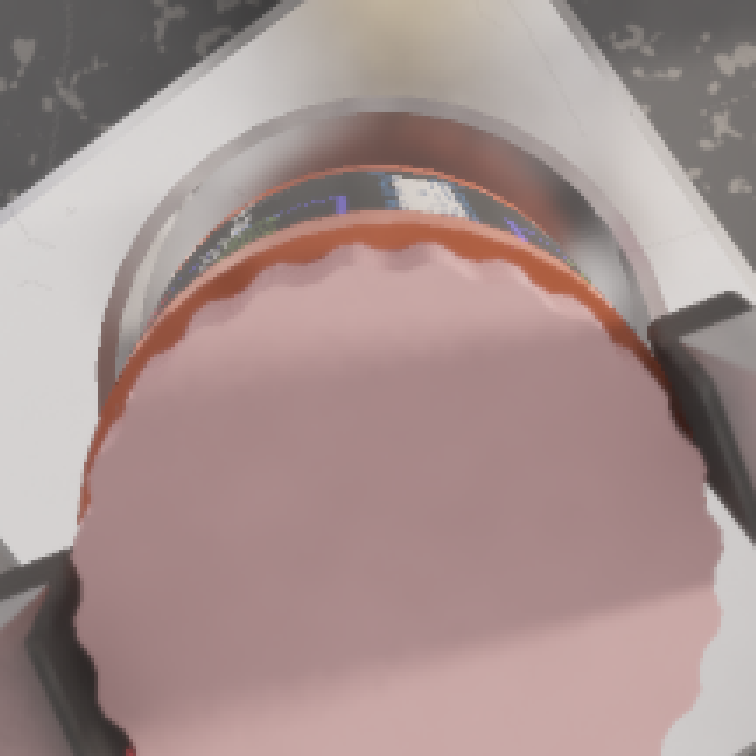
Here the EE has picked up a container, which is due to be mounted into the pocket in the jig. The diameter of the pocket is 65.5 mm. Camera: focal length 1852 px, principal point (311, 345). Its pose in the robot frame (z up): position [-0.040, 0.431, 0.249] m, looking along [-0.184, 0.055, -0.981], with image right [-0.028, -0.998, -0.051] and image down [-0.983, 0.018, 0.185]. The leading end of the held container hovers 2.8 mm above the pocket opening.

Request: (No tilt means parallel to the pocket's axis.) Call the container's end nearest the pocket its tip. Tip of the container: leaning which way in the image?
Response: Left
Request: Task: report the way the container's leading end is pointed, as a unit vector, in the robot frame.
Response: [0.01, 0.04, -1.00]
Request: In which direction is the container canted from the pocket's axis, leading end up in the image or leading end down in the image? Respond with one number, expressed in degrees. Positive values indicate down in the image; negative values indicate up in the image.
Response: 0
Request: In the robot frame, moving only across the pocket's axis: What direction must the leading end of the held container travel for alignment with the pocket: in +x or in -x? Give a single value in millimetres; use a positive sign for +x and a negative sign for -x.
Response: 0.9
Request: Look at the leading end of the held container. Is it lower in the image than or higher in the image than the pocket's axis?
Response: lower
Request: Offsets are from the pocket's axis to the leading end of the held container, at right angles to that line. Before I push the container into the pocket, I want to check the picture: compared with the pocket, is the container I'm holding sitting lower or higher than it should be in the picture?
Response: lower
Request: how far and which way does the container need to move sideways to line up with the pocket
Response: 0.9 mm right
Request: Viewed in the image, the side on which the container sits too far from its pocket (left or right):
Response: Left
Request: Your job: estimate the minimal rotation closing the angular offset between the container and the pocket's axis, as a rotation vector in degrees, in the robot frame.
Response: [-2, 0, 0]
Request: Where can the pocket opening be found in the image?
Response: (384, 387)
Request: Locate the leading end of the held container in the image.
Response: (376, 399)
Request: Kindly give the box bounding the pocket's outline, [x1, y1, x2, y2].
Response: [113, 113, 658, 646]
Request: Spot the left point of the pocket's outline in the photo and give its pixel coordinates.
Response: (113, 384)
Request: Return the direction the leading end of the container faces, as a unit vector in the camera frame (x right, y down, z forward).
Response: [0.01, -0.19, 0.98]
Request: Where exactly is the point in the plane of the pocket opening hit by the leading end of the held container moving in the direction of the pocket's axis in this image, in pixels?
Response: (376, 394)
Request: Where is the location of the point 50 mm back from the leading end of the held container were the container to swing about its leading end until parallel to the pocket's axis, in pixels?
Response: (367, 516)
